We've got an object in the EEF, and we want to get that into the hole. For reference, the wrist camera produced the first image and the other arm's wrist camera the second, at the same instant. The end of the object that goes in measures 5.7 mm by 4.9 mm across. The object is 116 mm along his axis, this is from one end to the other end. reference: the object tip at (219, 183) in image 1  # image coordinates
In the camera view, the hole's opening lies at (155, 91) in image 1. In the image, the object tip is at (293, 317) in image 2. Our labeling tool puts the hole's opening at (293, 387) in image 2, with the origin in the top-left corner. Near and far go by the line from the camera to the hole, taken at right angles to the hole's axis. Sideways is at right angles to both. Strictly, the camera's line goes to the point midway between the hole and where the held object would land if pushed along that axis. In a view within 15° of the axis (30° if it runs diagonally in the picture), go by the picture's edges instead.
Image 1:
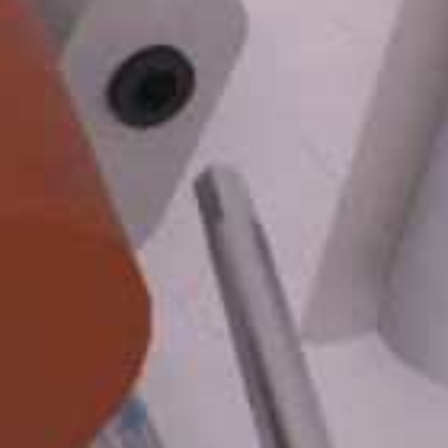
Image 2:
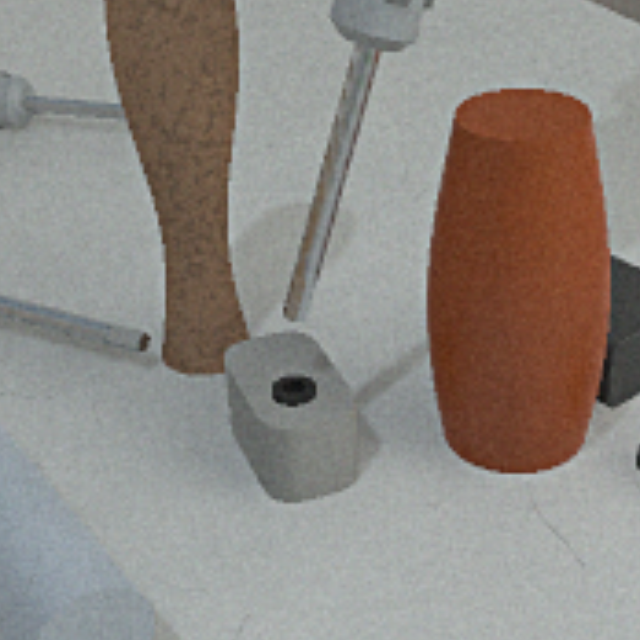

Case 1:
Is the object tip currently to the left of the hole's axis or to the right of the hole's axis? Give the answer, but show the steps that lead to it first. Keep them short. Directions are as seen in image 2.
Tip at (293, 317), hole at (293, 387)
Gap along the axis ≈ 17.5 mm
Pushed straight in, it lands at (298, 384)
Its miss has a component of 5.0 px to the right
Scale that way ≈ 4.44 px/mm
Offset = 5.0 / 4.44 = 1.1 mm
Answer: Right
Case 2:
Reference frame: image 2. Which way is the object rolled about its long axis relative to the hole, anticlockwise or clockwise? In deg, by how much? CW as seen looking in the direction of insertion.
Anticlockwise, 16°
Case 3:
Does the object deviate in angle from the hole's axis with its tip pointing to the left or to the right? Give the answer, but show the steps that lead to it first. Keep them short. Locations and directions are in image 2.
Tip at (293, 317)
50 mm back along its center line: (354, 98)
If it were straight, that would be at (279, 102)
The difference has a component of 76.1 px to the right
At about 4.92 px/mm, that's 76.1 / 4.92 = 15.5 mm
Its rear end leans asin(15.5 / 50) = 18° that way, so its tip points to the left
Answer: Left
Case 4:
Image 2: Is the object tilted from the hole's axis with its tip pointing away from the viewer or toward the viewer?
Toward
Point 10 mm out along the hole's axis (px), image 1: (196, 140)
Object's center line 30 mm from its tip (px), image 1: (274, 368)
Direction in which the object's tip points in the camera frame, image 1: [0.03, -0.58, 0.82]
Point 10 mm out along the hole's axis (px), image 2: (291, 349)
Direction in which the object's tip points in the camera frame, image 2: [-0.26, 0.90, 0.35]
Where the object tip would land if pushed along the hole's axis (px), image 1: (144, 93)
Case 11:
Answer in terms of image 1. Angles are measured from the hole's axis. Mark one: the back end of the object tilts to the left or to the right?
left
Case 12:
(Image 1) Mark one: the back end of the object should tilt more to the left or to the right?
right
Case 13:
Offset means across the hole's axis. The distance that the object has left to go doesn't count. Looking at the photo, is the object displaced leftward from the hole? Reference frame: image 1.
Yes
